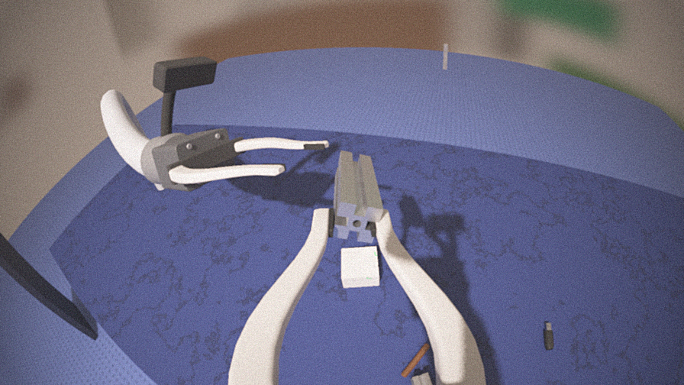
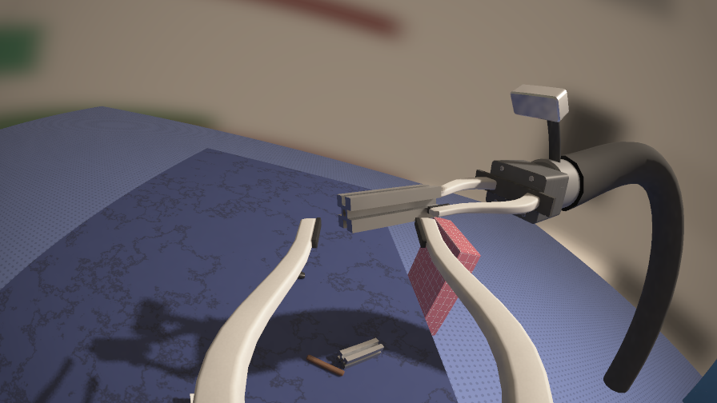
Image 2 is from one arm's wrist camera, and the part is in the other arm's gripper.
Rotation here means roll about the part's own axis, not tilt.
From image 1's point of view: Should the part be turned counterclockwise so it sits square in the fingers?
Yes
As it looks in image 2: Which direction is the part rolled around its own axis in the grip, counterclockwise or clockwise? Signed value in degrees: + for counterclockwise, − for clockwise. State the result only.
12
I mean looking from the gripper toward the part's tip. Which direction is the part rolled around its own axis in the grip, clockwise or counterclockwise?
Clockwise
